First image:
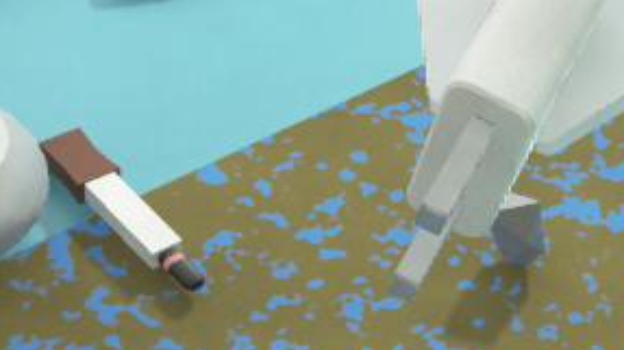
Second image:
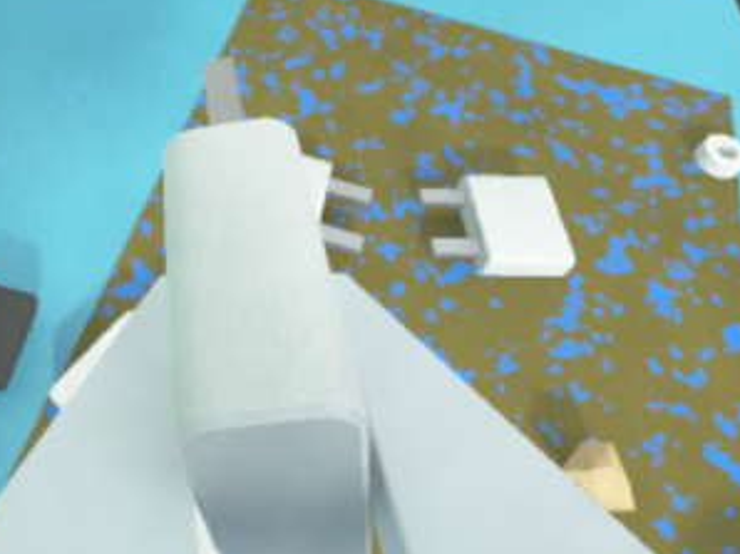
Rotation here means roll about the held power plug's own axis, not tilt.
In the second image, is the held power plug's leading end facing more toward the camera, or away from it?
away

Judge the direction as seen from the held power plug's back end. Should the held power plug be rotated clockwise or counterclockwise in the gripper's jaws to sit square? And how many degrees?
11.8 deg clockwise

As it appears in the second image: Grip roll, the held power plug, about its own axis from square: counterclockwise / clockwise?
counterclockwise

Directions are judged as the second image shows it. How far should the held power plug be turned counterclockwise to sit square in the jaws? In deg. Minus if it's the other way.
-11.8
